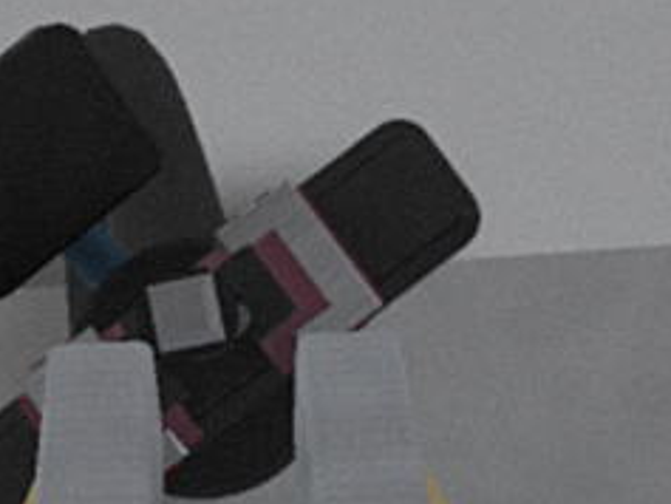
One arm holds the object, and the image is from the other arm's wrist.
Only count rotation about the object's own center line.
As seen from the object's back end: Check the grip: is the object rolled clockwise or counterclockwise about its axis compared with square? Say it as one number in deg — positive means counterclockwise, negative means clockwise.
25
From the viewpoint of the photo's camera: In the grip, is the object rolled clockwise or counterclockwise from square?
clockwise
